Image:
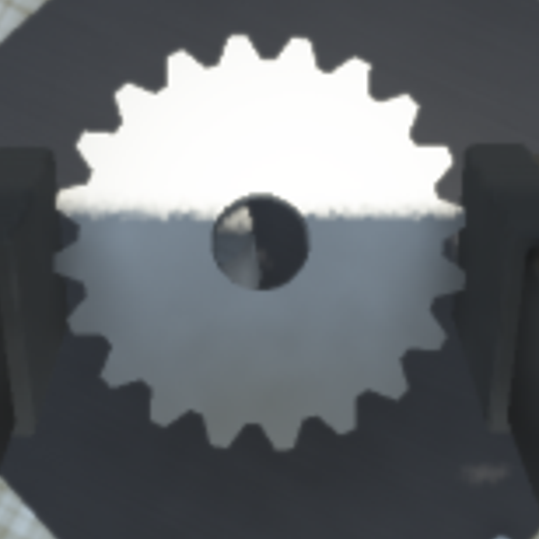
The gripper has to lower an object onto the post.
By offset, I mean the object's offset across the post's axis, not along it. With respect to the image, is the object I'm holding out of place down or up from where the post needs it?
down

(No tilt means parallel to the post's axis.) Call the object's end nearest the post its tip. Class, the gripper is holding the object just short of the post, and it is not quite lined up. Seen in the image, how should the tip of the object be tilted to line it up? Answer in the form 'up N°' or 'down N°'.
down 5.6°

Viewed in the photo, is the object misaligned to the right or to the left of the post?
Right
